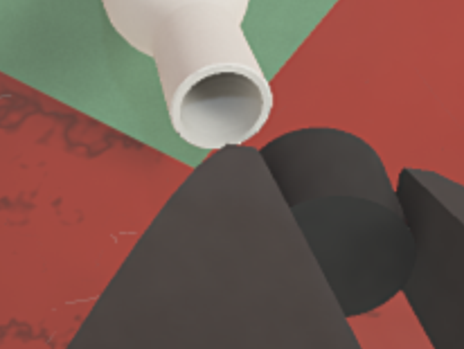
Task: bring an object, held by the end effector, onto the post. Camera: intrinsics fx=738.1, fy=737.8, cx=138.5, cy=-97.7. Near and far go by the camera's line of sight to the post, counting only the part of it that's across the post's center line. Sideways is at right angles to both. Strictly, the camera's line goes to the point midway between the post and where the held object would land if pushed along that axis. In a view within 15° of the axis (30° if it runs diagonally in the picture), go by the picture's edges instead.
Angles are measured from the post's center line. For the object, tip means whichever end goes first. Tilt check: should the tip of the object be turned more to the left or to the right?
left
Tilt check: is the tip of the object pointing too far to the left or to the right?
right
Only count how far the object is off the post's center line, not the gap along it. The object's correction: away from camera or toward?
Toward the camera.
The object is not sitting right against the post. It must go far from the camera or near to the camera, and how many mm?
Near to the camera, by 13.2 mm.
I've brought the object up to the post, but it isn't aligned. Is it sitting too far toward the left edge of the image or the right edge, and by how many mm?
The right edge, 8.1 mm
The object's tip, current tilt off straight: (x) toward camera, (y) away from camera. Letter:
y
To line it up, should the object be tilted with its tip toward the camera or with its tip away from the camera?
Tilt it 4° with its tip toward the camera.
